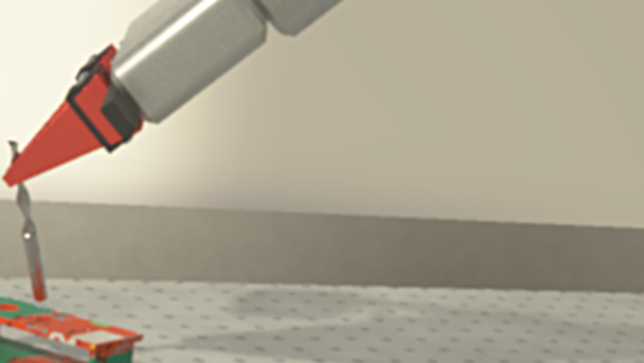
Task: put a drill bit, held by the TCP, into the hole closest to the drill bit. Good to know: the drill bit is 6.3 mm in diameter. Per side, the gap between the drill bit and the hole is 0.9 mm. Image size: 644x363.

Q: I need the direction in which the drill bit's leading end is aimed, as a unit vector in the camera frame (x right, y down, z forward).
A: [0.14, 0.77, 0.62]
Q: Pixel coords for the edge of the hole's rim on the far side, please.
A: (44, 316)
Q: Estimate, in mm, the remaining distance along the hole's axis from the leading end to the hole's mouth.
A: 9 mm
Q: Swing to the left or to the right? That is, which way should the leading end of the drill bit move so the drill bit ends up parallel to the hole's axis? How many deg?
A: left, 13°
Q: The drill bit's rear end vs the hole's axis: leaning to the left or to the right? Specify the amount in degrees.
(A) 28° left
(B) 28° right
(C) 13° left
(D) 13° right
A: C
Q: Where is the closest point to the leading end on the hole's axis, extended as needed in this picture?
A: (46, 299)
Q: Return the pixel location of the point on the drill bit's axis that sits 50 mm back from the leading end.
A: (23, 201)
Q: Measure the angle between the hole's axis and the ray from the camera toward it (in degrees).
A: 77°
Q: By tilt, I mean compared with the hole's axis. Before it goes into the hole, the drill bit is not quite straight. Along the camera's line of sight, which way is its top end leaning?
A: Toward the camera
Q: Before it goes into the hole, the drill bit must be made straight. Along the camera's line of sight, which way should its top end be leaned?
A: Away from the camera
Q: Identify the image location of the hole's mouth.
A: (44, 318)
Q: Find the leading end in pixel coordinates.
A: (41, 298)
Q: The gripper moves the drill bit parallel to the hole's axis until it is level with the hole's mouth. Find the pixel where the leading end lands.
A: (39, 317)
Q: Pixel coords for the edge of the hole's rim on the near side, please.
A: (44, 320)
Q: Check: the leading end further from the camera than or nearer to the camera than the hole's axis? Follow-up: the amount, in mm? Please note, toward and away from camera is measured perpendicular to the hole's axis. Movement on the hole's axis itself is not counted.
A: Hard to tell from this view: somewhere between 4 mm nearer and 11 mm further. I'd look again from closer, or from another side.
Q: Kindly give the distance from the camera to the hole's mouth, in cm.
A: 61.6 cm
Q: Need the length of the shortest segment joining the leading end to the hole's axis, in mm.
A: 3 mm
